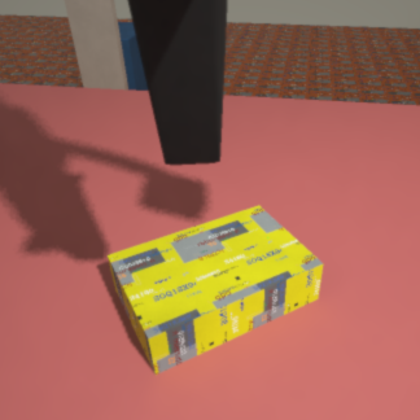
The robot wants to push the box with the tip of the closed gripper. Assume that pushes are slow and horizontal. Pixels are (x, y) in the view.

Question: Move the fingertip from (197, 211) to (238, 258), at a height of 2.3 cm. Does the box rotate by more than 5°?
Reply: Yes
